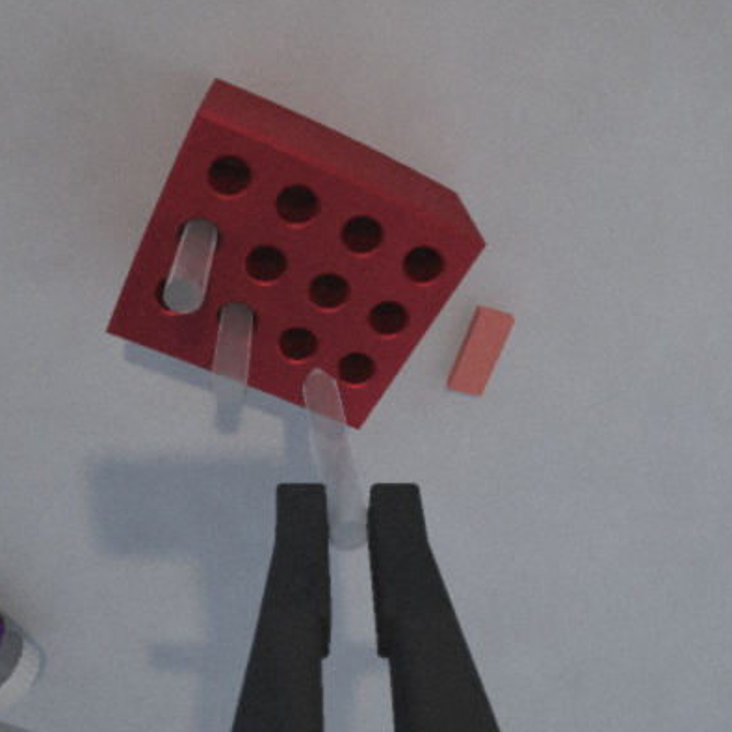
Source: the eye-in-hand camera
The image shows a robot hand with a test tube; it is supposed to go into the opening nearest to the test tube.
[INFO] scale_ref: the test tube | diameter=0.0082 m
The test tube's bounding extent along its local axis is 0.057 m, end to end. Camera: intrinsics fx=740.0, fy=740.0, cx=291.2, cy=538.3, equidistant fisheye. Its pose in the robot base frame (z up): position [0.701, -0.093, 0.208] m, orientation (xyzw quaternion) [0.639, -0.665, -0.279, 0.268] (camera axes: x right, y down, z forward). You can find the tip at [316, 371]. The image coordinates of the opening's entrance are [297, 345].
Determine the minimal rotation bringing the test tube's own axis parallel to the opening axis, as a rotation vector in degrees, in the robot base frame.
[-5, 1, 0]

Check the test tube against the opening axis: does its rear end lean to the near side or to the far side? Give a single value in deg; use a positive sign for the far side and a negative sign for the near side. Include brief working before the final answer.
If it were straight, the test tube would be seen about 33° from end-on
It's seen about 34° from end-on
Its rear end leans 34 - 33 = 1° to the far side, so its tip points to the near side
So: 1

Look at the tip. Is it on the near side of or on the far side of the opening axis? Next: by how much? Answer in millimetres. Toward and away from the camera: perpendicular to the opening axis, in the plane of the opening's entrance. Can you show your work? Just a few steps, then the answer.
Tip at [316, 371], opening at [297, 345]
Gap along the axis ≈ 12.3 mm
Pushed straight in, it lands at [315, 345]
Its miss has a component of 0.8 px to the far side
Scale that way ≈ 3.29 px/mm
Offset = 0.8 / 3.29 = 0.2 mm
So: 0.2 mm to the far side

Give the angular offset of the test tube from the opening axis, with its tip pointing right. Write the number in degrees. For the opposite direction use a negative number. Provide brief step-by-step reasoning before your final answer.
Tip at [316, 371]
50 mm back along its center line: [345, 510]
If it were straight, that would be at [322, 510]
The difference has a component of 22.9 px right
At about 5.14 px/mm, that's 22.9 / 5.14 = 4.5 mm
Its rear end leans asin(4.5 / 50) = 5° that way, so its tip points left
So: -5
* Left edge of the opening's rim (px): [278, 346]
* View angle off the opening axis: 31°
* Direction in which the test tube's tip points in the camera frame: [-0.09, -0.71, 0.69]
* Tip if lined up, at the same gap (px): [298, 370]
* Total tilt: 5°
